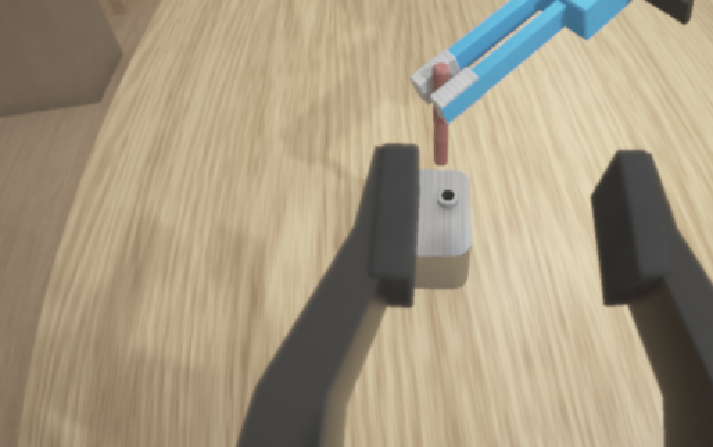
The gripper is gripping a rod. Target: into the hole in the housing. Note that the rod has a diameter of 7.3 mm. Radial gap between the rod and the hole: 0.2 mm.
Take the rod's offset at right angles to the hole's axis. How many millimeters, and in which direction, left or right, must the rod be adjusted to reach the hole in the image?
4 mm, right

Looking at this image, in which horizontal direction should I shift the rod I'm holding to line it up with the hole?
To the right.

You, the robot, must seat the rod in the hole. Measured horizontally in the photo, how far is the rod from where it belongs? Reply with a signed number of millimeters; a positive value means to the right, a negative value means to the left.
-4 mm

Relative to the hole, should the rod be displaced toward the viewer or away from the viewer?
Away from the viewer

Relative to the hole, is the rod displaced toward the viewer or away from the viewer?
Toward the viewer
